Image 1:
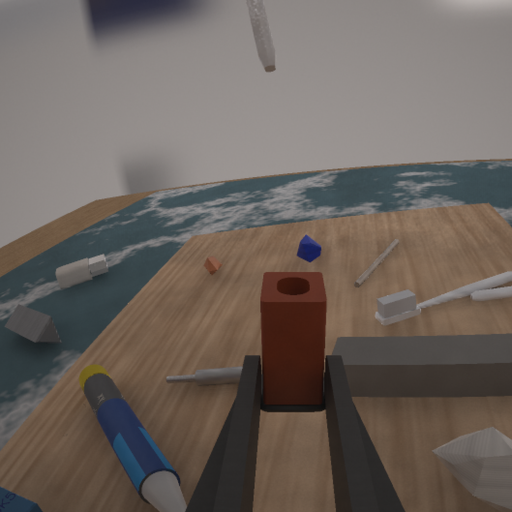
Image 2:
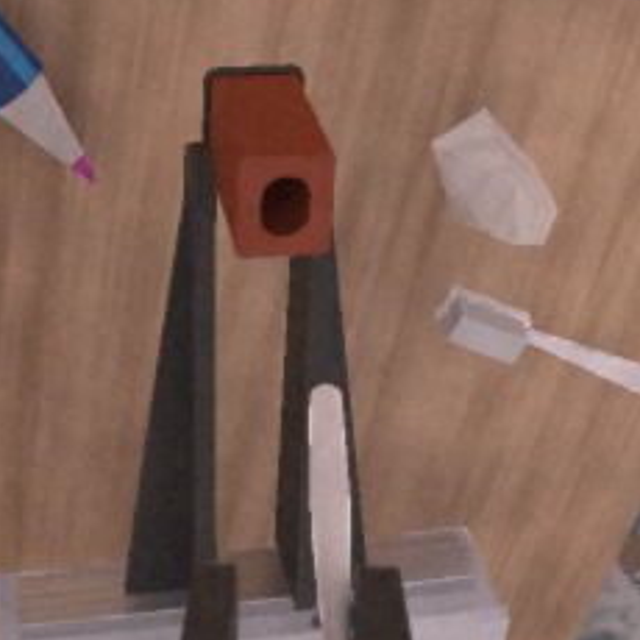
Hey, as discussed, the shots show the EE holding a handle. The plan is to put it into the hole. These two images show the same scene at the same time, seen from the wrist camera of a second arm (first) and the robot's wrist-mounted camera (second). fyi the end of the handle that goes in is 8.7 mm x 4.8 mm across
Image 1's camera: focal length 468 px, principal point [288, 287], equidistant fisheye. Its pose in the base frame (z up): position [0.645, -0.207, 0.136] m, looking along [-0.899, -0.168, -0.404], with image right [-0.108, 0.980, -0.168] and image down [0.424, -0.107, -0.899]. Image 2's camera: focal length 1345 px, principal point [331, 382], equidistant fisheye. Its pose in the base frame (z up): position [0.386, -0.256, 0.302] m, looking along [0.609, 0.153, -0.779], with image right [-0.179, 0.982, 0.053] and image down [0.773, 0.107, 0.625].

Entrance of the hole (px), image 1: [293, 285]
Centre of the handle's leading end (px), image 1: [270, 68]
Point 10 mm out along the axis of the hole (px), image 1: [293, 254]
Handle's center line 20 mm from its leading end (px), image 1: [256, 7]
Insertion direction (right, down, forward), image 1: [0.00, 0.92, 0.40]
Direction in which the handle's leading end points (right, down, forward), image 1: [0.21, 0.97, 0.11]
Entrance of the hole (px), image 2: [285, 206]
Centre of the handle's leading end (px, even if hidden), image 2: [324, 401]
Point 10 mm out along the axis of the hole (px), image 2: [295, 233]
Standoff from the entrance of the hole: 63 mm
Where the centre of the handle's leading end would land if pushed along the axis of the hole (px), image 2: [253, 195]
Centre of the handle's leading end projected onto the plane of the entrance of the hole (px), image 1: [272, 281]
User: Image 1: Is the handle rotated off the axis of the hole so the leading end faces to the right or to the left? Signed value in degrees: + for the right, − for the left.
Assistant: 12
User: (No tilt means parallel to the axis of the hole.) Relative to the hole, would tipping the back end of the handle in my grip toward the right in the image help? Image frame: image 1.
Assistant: Yes
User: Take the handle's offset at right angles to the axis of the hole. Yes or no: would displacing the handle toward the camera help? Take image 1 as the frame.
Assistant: Yes
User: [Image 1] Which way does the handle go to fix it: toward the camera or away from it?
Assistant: Toward the camera, 3 mm.
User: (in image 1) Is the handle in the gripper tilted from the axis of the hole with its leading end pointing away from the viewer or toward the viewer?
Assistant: Toward
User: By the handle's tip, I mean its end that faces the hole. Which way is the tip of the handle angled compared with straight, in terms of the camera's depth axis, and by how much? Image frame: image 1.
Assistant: Toward the camera, 17°
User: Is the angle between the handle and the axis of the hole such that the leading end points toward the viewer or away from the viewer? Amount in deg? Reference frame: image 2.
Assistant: Away, 20°
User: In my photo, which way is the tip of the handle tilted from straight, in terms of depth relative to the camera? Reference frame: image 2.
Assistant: Away from the camera
